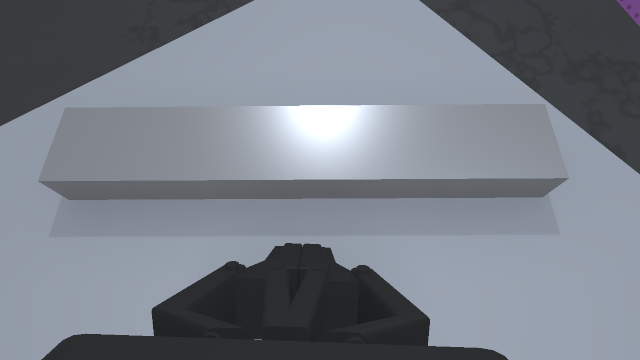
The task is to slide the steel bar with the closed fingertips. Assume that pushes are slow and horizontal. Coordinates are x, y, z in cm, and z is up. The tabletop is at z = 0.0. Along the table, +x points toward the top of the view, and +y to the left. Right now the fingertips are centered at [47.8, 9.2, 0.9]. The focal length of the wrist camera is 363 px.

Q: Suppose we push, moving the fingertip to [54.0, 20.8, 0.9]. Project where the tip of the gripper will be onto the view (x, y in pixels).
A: [66, 143]

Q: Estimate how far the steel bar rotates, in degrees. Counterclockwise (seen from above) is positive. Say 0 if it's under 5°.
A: -12

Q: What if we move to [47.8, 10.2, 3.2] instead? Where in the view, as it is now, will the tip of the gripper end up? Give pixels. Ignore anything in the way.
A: [269, 259]
